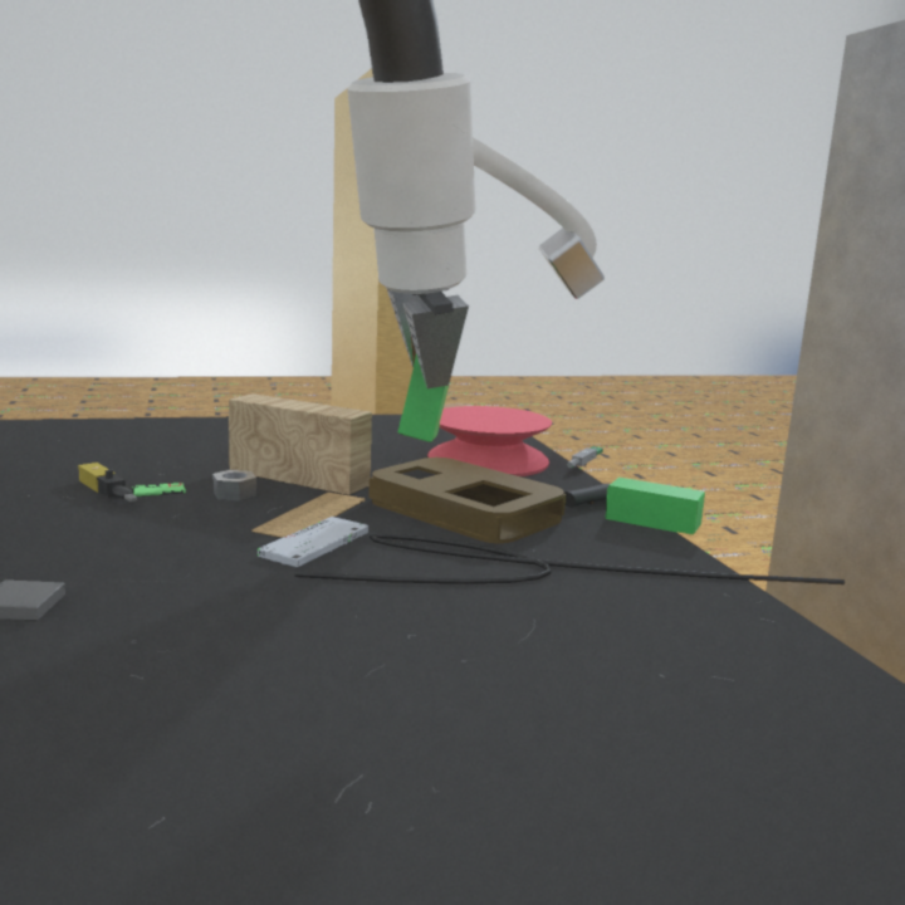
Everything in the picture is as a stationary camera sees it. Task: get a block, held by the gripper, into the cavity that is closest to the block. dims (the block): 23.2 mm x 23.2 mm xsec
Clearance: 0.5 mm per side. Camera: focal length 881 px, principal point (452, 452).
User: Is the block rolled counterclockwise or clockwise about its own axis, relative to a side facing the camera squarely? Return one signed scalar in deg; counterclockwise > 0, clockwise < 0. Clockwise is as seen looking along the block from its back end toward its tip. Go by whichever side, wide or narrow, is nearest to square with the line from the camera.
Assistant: -7
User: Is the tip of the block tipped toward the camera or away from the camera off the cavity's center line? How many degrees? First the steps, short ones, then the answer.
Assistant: If it were straight, the block would be seen about 77° from end-on
It's seen about 77° from end-on
Its back end leans 77 - 77 = 0°
So: 0 degrees
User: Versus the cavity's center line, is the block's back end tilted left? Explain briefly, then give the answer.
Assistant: Tip at (417, 435)
30 mm back along its center line: (427, 392)
If it were straight, that would be at (419, 390)
The difference has a component of 8.8 px right
At about 1.51 px/mm, that's 8.8 / 1.51 = 5.8 mm
Its back end leans asin(5.8 / 30) = 11° that way, so its tip points left
So: No
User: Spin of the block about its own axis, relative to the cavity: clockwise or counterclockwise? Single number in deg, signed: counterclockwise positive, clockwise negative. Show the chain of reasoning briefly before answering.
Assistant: Across its tip, its midline runs from (402, 430) to (432, 439)
Matched to the cavity, that would run from (406, 430) to (428, 440)
So it's rolled about 33° counterclockwise
So: 33
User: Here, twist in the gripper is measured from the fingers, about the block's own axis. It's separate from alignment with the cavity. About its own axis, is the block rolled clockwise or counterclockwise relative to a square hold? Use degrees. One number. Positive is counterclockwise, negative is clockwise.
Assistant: -27
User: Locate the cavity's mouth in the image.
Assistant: (418, 472)
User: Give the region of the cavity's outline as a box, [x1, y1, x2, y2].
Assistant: [393, 465, 443, 479]
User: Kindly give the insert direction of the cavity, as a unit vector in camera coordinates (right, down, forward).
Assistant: [-0.05, 0.97, 0.25]
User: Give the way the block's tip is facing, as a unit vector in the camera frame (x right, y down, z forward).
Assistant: [-0.24, 0.94, 0.23]
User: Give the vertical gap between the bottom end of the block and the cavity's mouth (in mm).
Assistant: 26.6 mm
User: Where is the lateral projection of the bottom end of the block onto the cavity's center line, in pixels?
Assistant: (420, 434)
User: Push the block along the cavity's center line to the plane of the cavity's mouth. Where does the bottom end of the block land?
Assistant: (416, 473)
